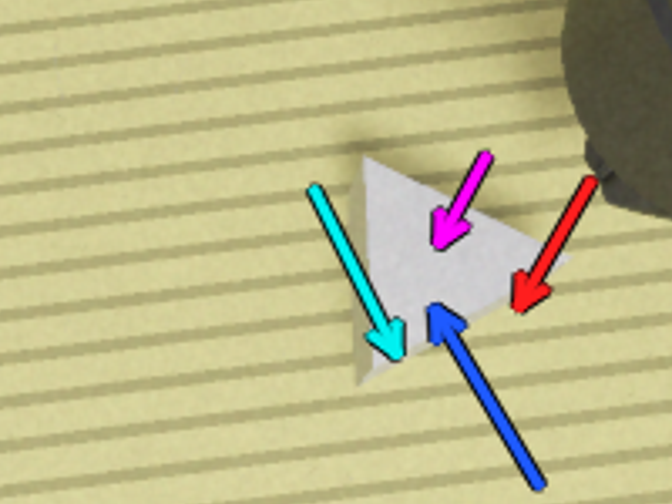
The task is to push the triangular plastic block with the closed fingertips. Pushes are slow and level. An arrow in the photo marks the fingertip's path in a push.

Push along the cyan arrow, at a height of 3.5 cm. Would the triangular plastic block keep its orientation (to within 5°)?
No
